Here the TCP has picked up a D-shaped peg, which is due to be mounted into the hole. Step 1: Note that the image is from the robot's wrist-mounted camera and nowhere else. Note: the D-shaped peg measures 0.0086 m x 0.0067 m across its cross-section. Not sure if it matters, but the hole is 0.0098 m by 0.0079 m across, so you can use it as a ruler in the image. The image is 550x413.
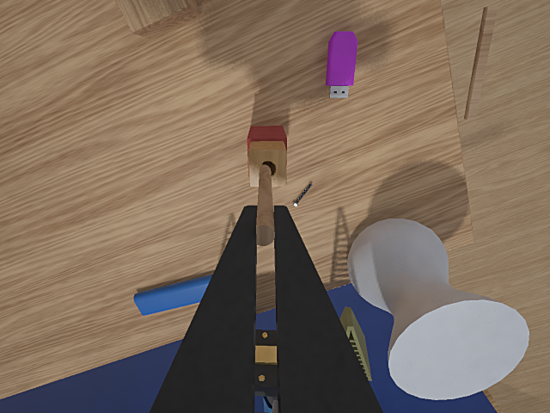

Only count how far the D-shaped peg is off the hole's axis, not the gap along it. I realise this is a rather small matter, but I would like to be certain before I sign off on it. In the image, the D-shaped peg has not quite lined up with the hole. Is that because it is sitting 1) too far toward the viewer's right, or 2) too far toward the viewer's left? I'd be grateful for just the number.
2
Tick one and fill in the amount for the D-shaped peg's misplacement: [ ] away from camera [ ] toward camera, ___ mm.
Away from camera, 1.0 mm
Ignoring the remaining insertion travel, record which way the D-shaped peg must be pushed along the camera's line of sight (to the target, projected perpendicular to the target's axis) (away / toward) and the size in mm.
Toward, 1.0 mm
